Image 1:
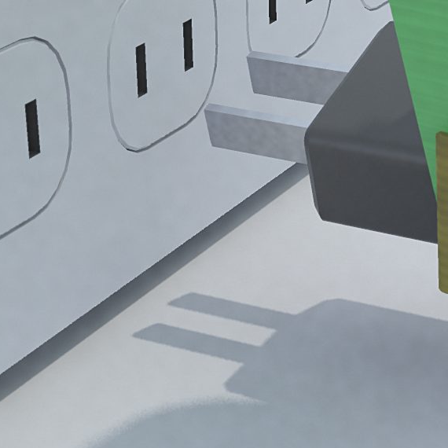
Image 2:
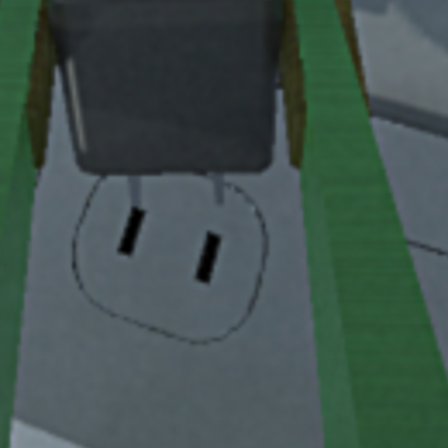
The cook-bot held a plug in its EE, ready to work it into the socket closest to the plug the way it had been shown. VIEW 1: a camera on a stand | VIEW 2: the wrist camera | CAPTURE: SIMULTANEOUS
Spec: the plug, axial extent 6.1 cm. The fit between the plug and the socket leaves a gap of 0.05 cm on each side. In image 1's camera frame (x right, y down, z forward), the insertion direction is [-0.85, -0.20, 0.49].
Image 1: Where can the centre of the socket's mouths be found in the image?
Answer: (165, 57)

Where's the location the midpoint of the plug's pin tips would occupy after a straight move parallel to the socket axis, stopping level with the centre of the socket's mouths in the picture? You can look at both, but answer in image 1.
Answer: (165, 87)

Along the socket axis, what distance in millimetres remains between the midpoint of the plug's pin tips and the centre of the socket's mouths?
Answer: 10.5 mm

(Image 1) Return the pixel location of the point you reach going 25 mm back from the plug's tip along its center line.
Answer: (395, 126)

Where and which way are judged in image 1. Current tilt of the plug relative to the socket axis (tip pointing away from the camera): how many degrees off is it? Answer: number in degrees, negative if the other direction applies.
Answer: 0

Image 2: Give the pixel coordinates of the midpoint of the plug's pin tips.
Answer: (177, 185)

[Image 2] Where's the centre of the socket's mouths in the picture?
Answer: (169, 244)

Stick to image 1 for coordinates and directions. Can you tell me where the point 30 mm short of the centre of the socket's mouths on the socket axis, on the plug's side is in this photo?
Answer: (358, 85)

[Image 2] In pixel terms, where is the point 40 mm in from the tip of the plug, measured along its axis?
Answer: (169, 36)

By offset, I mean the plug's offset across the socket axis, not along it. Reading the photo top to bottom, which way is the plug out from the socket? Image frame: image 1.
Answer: Toward the bottom

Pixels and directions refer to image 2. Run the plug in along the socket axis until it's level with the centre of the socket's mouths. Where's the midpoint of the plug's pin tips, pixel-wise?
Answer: (180, 216)

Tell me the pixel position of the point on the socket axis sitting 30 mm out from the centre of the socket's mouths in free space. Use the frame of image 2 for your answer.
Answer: (161, 149)

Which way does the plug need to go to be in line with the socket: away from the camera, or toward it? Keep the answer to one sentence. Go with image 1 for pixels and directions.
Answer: It needs to go toward the camera.

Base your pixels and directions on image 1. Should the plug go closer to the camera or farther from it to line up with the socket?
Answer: Closer

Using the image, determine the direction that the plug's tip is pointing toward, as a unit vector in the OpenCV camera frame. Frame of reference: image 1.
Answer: [-0.85, -0.21, 0.48]

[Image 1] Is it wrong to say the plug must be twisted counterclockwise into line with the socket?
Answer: Yes

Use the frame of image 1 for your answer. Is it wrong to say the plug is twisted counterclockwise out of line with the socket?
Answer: No

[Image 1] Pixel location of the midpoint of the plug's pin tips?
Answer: (229, 97)

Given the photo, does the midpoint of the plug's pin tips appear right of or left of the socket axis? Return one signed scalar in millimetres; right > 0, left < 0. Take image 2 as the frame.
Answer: 2.0

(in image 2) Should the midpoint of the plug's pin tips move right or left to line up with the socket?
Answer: Left
